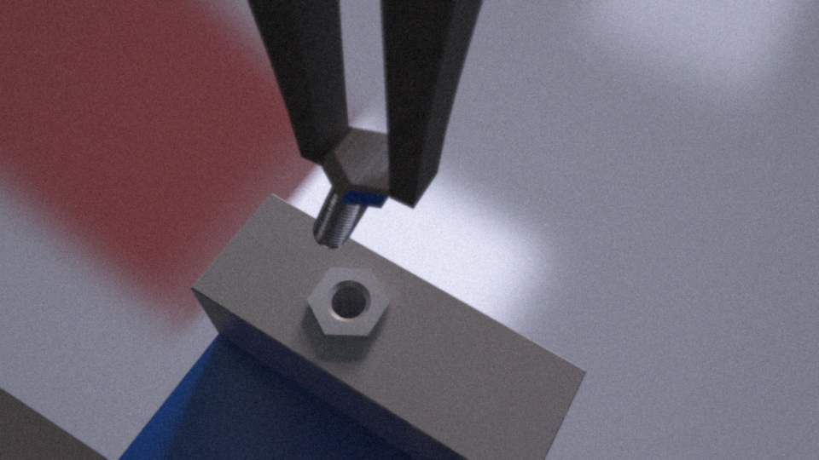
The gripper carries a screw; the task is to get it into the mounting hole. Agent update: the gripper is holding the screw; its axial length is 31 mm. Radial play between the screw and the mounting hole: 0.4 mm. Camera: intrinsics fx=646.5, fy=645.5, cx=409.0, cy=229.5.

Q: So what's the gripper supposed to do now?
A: Swing the screw's back end 16 degrees left and 6 degrees to the far side, pivoting on its leading end. Shift the screw 2.3 mm right and 2.2 mm to the near side. Then guide it straight in.

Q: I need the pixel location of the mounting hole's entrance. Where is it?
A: (348, 300)

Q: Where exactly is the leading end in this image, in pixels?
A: (330, 232)

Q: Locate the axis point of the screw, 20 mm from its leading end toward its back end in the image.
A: (354, 188)

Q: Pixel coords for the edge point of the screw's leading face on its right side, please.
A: (348, 232)

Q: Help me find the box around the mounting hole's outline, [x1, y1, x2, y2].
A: [331, 284, 365, 316]

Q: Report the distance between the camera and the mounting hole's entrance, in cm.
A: 16.4 cm

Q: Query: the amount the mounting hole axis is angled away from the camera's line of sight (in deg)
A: 23

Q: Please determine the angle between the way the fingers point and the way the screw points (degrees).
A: 19

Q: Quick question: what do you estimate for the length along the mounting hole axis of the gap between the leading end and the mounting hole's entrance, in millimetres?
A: 32.0

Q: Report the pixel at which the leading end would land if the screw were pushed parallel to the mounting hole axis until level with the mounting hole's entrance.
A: (338, 293)

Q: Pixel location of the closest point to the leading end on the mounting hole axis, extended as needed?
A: (342, 240)
